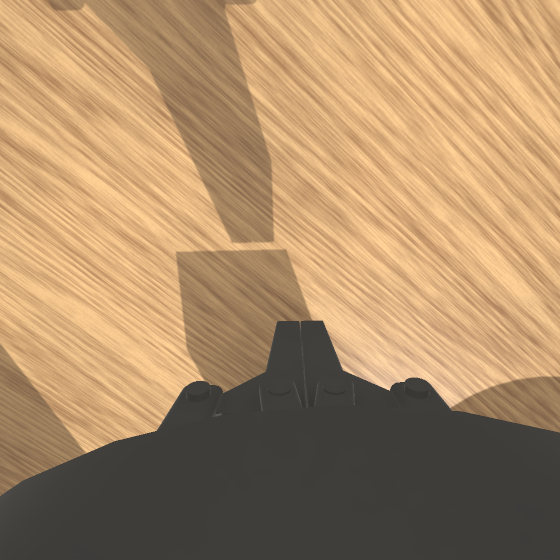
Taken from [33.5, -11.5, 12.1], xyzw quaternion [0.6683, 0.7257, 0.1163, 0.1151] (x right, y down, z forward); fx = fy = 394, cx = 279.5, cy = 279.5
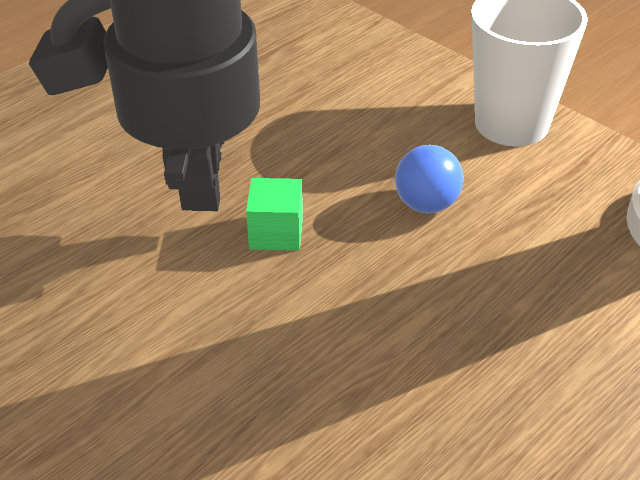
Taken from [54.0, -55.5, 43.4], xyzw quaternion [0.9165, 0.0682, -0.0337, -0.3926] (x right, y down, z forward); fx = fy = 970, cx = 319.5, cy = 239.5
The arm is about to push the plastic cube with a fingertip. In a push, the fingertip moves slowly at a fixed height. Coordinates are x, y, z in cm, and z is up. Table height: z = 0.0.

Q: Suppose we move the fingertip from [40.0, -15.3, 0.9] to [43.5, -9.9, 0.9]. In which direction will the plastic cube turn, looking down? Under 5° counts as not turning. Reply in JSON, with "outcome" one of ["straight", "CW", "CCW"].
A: {"outcome": "CW"}

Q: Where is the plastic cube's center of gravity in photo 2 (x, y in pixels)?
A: [275, 214]
